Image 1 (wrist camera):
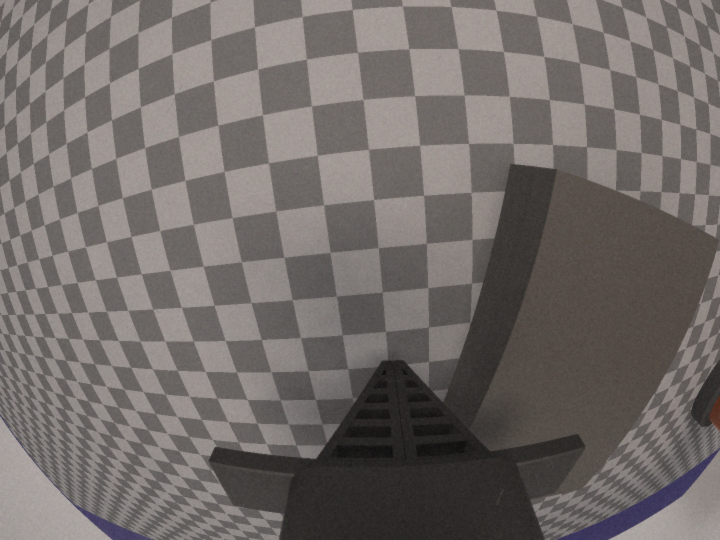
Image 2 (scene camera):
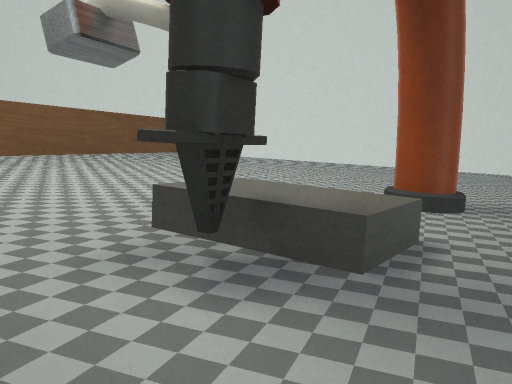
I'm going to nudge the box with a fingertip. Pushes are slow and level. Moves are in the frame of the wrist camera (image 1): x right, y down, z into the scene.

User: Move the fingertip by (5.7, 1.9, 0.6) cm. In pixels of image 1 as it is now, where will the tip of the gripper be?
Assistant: (514, 397)

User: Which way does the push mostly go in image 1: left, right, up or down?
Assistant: right

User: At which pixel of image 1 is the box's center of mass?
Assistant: (572, 377)

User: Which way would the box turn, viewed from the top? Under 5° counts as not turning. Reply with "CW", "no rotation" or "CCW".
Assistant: CCW

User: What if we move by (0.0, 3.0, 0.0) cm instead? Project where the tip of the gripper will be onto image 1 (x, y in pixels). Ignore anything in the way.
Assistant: (390, 436)
